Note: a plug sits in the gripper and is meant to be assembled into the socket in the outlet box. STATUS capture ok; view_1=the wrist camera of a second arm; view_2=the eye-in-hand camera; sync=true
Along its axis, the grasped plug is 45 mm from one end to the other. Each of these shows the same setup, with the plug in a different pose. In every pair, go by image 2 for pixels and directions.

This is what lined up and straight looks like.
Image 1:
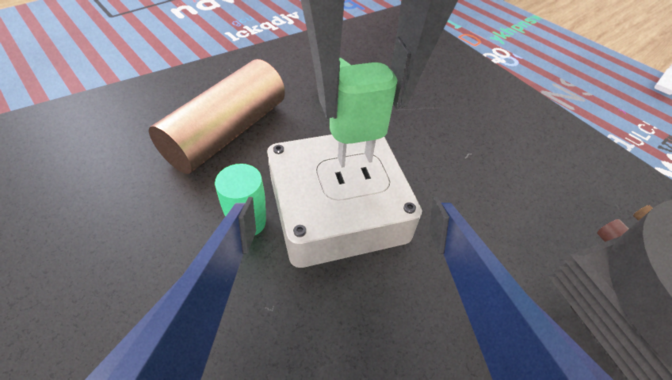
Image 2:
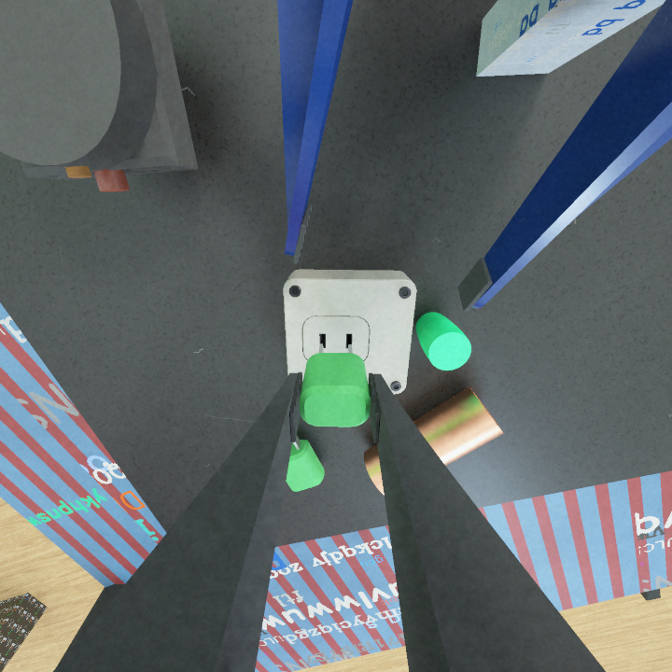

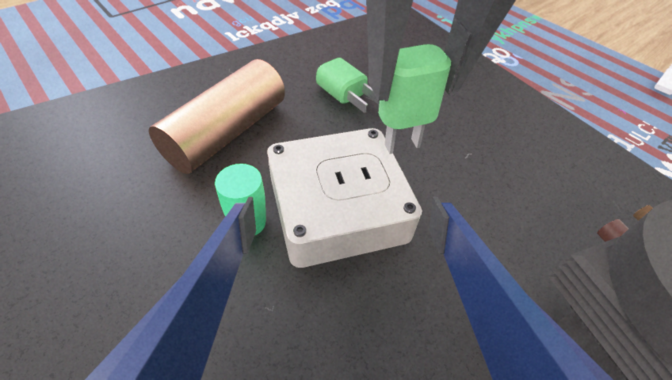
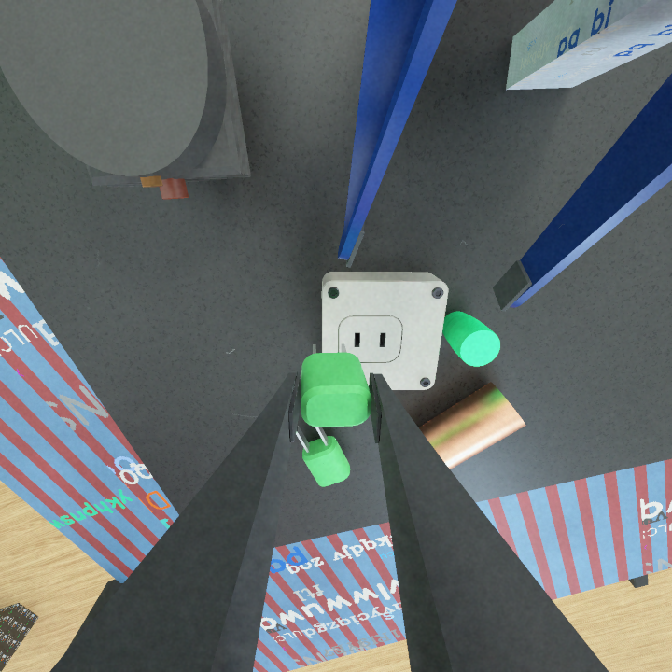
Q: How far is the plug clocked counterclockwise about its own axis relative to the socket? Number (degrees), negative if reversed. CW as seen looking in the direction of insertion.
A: 0

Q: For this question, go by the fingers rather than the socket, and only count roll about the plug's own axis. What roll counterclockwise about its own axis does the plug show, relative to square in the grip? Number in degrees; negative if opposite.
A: 0

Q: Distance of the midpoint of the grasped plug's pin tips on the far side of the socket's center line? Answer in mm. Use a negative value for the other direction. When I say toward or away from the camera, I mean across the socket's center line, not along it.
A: -5.7

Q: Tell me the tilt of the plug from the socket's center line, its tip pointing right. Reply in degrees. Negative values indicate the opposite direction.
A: -3

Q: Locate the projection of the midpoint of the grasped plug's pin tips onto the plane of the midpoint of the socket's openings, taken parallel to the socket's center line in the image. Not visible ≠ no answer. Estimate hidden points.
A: x=328, y=336

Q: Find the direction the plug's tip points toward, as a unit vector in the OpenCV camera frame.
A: [-0.08, -0.39, 0.92]

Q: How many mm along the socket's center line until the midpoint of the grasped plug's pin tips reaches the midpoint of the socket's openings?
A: 16.1 mm

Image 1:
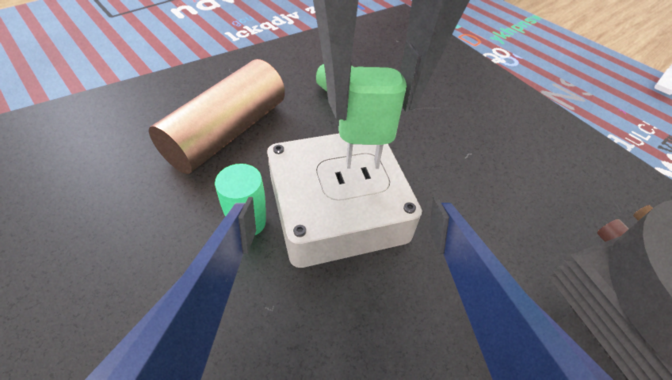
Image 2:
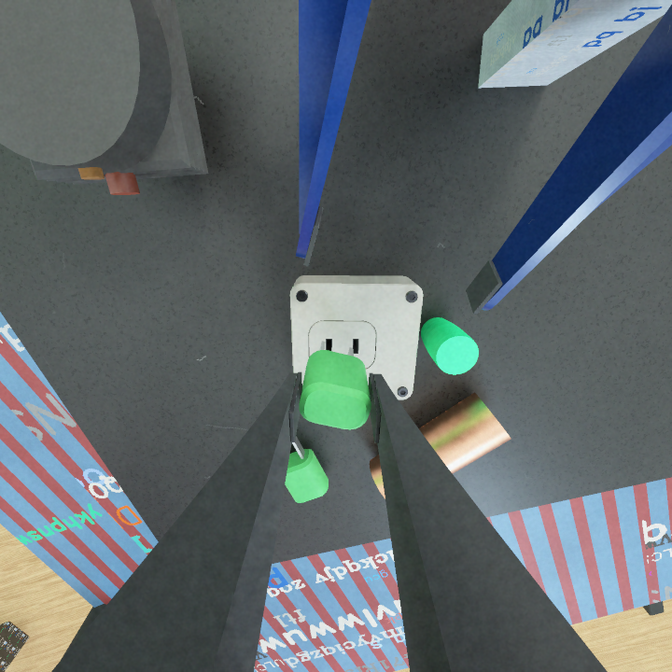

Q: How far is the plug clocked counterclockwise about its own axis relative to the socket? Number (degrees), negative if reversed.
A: -14

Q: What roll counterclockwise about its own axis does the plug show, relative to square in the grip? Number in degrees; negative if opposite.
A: -14

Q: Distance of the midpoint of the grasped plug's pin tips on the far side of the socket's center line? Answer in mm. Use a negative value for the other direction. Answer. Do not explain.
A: -1.7

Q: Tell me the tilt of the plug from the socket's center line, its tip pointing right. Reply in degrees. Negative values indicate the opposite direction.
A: 1

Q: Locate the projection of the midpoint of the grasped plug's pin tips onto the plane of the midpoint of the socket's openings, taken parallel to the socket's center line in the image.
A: x=335, y=343

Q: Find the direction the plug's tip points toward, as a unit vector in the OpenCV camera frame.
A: [0.00, -0.39, 0.92]

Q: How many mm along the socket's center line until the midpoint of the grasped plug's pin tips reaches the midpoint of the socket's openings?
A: 8.3 mm
